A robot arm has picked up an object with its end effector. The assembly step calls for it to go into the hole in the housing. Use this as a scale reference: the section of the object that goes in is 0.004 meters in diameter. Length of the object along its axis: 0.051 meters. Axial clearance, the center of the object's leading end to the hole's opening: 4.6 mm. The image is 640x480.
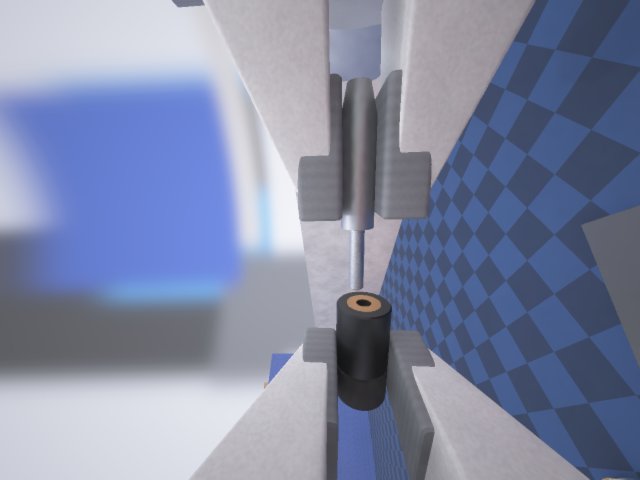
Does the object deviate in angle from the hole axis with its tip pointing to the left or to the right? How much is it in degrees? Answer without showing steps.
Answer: Right, 1°
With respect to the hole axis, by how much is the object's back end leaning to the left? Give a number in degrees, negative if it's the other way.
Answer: 1
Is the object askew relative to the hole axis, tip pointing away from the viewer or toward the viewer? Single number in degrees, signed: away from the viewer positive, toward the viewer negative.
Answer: 3
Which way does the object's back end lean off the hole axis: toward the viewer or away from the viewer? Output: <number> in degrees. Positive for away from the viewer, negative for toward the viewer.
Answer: -3
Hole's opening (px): [363, 302]
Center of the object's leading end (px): [356, 288]
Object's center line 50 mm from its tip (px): [359, 90]
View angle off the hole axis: 62°
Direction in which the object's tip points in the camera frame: [0.03, 0.96, 0.26]
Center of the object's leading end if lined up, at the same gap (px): [364, 288]
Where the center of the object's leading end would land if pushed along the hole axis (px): [355, 302]
